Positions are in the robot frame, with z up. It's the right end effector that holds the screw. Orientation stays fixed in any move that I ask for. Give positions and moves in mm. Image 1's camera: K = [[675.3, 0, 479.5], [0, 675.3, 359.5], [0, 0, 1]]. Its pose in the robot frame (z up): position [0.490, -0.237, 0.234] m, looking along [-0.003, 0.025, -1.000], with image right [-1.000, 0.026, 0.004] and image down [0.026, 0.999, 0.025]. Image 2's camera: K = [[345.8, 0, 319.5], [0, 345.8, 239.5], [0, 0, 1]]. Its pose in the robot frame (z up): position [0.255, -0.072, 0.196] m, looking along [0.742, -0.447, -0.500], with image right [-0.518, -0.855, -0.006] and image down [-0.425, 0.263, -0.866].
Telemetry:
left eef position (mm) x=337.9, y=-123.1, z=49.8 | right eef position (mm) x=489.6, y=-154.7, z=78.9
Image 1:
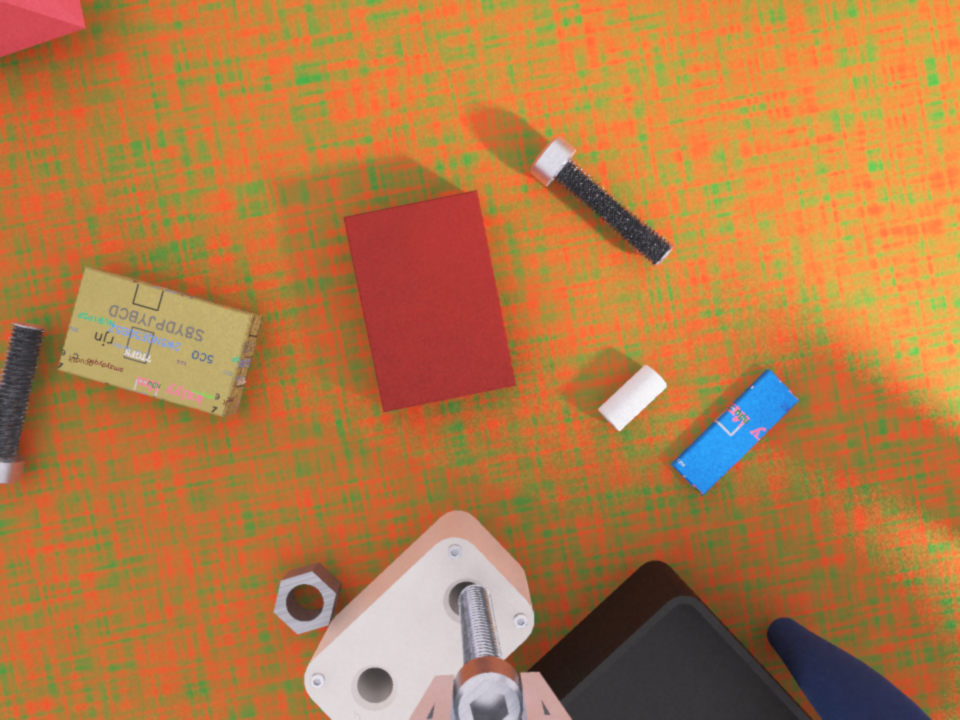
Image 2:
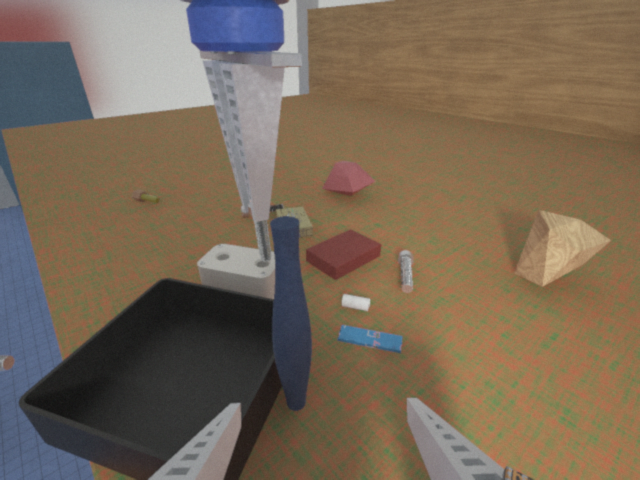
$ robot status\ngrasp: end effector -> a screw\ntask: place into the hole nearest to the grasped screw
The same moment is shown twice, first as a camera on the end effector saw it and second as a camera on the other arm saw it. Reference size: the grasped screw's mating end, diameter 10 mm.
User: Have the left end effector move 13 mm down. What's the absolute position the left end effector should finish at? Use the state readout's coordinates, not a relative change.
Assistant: x=337.9, y=-123.1, z=36.8
